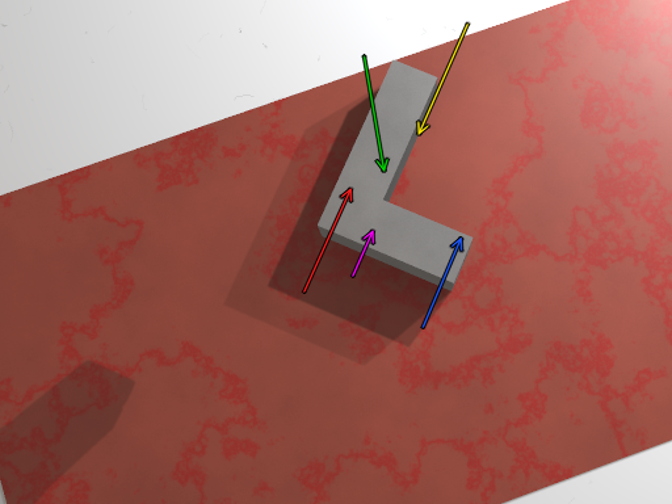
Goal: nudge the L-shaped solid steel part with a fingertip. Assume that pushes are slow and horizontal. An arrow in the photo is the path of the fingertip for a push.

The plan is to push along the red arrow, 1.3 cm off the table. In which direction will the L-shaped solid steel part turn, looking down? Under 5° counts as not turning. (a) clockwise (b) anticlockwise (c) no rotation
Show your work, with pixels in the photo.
The push goes from [304, 292] to [350, 189].
In the photo, it goes mostly up.
The center of mass is at [392, 187].
The push's line passes left of the center of mass.
Pushing up, left of the center of mass, turns it clockwise.
Answer: a
